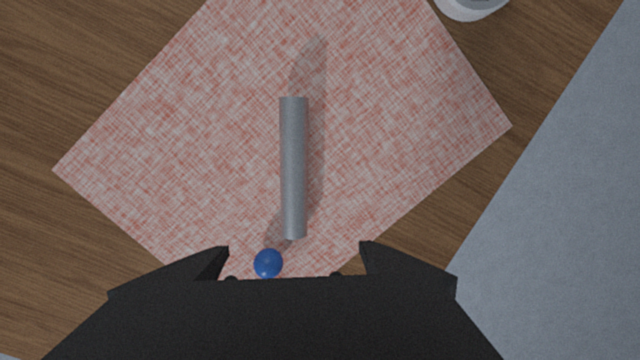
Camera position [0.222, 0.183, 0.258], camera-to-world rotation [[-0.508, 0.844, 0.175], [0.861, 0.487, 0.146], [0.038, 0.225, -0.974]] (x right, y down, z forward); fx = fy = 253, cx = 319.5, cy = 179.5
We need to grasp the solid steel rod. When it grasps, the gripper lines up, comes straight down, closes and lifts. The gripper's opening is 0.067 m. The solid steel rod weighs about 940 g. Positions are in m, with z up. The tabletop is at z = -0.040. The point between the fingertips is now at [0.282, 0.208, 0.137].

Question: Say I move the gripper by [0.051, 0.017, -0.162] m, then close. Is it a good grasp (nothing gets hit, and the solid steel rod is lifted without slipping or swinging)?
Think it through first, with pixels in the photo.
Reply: Open fingertips: [266, 223] and [322, 221]
Their height above the table: 0.015 m
Way in: clear.
The fingers overlap it by 0.016 m from their tips.
Width at the pads: 0.031 m
Once gripped, the pads press on it head-on.
Weight: about 940 g
Center of mass: [293, 170], 0.063 m horizontally from the middle of where it's gripped
That's more twist than the pads can resist.
Answer: No

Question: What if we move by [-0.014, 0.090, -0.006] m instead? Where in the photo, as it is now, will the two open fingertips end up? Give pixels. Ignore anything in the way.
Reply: [384, 295] and [496, 290]

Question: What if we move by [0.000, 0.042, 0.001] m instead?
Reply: [299, 286] and [423, 281]

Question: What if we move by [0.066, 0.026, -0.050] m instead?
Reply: [242, 301] and [329, 297]

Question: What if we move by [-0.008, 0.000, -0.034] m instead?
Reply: [251, 213] and [355, 210]

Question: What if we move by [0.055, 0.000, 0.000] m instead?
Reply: [185, 329] and [306, 323]

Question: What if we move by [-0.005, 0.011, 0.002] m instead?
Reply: [252, 254] and [382, 249]

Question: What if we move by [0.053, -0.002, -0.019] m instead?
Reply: [198, 301] and [305, 296]
